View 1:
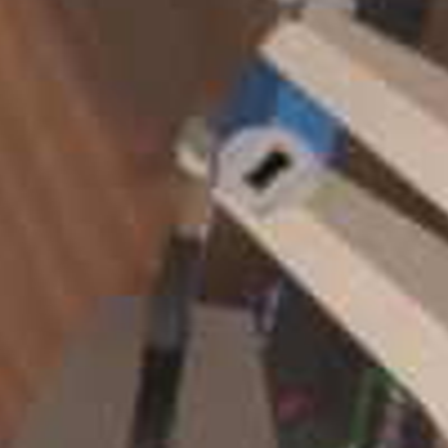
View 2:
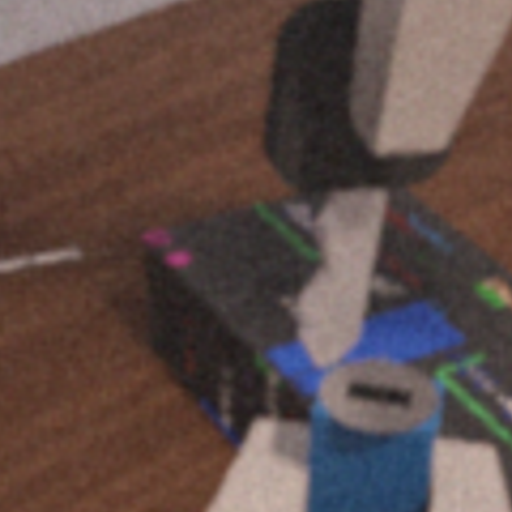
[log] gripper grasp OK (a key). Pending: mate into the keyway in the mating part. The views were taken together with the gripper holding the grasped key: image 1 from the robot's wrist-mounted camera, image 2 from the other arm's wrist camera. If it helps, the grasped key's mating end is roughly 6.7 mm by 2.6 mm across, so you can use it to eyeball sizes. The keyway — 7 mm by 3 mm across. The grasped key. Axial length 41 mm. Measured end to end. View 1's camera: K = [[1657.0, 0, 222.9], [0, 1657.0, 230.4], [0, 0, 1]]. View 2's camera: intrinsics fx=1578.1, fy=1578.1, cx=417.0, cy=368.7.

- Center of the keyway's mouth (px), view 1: [267, 169]
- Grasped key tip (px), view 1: [205, 185]
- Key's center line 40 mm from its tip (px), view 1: [155, 387]
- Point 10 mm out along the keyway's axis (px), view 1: [255, 218]
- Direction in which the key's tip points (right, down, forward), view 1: [0.12, -0.55, 0.83]
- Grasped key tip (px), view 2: [320, 359]
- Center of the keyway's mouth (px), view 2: [379, 394]
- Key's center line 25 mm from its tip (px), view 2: [357, 155]
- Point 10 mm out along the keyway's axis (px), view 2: [388, 316]
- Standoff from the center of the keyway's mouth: 0.4 mm
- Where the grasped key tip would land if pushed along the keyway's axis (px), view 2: [320, 362]
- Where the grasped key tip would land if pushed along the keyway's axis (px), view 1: [206, 183]

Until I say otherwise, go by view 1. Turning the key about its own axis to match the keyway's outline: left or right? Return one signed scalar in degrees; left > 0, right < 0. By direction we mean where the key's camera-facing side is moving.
-31.4

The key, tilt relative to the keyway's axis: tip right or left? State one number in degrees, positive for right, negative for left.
-1.4

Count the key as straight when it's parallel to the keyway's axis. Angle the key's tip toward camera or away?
toward

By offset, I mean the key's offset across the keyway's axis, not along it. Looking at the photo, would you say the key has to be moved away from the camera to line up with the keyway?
No

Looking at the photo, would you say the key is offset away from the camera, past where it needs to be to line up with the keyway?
Yes
